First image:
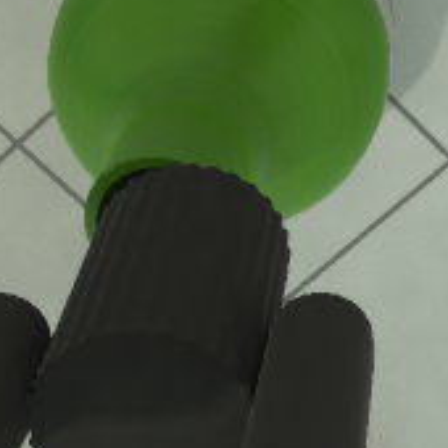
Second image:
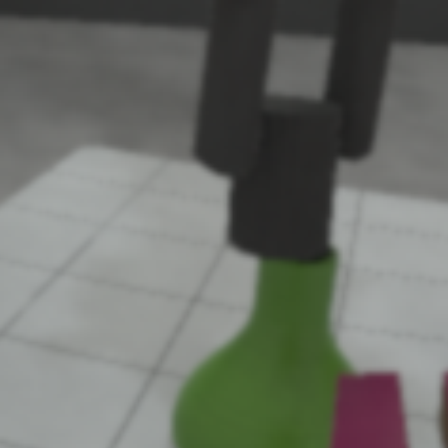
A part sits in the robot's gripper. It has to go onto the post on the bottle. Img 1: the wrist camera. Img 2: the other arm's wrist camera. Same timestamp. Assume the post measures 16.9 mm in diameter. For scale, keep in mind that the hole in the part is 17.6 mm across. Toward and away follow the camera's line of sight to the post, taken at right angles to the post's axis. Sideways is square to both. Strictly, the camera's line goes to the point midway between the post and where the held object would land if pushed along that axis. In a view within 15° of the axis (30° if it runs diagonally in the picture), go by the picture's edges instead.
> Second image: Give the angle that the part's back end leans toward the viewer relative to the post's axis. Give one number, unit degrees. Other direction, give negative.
-3

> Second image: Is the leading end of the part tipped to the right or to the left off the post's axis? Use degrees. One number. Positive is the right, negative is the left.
3

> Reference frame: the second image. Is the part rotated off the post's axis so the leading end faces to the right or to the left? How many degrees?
3° right

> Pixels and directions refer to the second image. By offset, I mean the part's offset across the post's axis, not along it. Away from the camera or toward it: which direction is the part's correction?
Away from the camera.

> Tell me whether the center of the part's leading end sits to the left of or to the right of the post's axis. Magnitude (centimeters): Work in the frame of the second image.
0.5 cm left
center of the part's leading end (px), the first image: x=193, y=248
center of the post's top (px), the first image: x=158, y=223
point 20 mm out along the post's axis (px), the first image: x=118, y=324
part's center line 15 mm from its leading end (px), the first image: x=169, y=332
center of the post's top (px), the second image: x=300, y=248
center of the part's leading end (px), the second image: x=278, y=242
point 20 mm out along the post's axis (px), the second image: x=312, y=155
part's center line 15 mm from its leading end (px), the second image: x=283, y=172
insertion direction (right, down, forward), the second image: [-0.13, 0.98, 0.17]
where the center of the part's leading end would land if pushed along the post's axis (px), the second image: x=277, y=246
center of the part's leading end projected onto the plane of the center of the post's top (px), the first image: x=195, y=244
